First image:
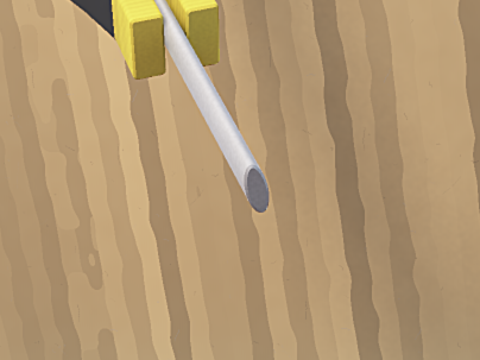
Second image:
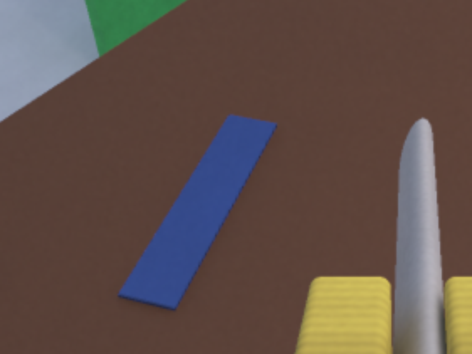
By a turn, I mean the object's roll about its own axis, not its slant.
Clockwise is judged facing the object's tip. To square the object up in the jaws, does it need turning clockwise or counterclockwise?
Clockwise
